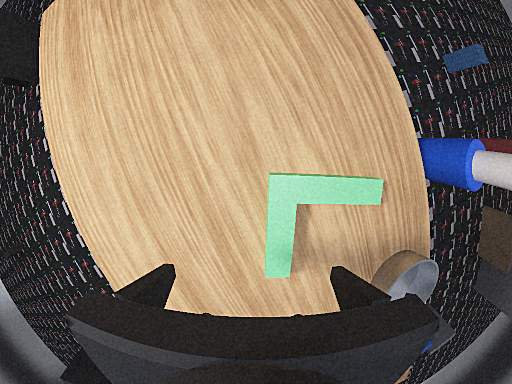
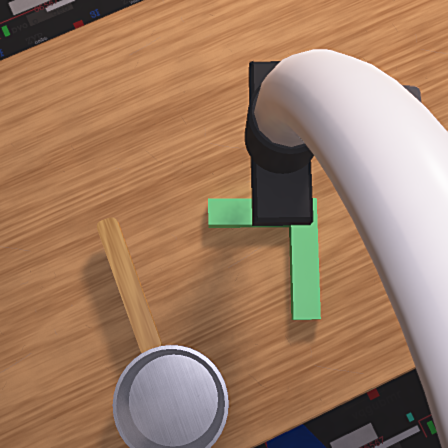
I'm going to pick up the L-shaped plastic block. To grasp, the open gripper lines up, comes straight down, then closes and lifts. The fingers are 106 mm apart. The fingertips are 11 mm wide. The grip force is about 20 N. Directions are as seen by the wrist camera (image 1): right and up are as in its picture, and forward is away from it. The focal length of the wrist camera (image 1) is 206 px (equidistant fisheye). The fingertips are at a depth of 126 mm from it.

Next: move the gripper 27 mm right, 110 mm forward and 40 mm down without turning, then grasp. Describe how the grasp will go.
It's held firmly, and lifts cleanly.
